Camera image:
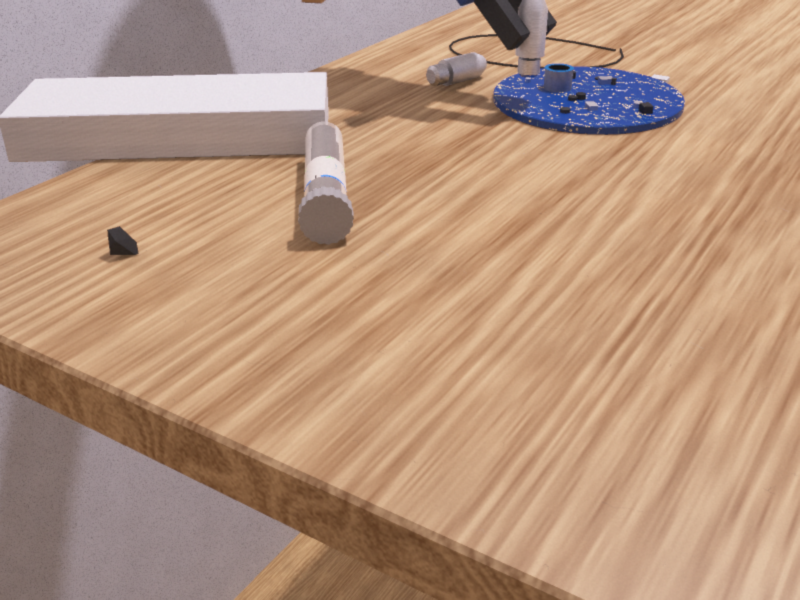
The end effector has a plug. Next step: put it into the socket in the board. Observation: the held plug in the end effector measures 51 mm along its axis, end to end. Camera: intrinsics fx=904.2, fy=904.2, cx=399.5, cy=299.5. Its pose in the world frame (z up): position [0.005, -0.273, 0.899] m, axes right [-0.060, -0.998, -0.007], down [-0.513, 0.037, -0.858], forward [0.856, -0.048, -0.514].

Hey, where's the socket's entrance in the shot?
[559, 67]

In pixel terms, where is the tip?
[528, 75]

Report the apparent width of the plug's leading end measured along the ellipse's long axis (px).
16 px

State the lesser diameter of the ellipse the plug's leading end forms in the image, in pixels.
4 px

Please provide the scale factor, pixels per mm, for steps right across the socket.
1.4

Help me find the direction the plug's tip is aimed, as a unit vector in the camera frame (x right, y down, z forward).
[-0.01, 0.88, 0.47]

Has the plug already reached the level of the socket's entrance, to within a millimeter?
No

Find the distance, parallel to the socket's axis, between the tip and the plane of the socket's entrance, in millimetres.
5.4 mm

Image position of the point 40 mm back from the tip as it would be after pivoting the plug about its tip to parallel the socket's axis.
[532, 15]

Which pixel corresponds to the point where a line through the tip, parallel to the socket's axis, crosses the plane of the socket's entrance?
[527, 83]

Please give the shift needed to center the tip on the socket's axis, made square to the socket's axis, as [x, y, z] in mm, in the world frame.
[34.8, -29.0, 0.0]

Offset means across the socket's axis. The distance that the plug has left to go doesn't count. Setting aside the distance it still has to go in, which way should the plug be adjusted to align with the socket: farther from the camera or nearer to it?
Farther

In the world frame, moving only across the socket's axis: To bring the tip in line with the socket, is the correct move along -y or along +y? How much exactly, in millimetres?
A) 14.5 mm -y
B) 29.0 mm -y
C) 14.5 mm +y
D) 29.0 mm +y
B

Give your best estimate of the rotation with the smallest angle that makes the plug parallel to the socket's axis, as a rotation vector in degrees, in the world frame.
[-1, -3, 0]

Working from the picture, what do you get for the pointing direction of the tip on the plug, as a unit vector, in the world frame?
[-0.05, 0.02, -1.00]

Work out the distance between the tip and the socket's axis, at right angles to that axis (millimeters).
45.3 mm
